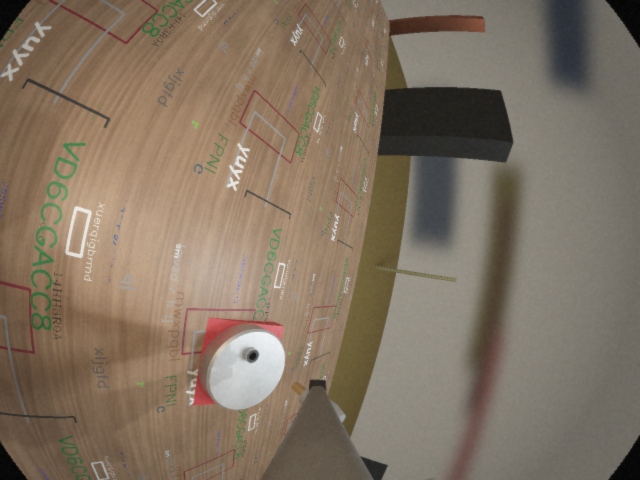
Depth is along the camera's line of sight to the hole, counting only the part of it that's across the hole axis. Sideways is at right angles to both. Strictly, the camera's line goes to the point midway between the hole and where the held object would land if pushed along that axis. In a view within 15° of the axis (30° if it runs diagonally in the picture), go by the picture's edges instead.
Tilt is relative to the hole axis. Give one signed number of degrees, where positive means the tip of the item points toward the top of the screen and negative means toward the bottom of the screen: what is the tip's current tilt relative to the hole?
7.3
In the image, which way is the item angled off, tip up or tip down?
Tip up
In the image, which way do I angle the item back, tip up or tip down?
Tip down
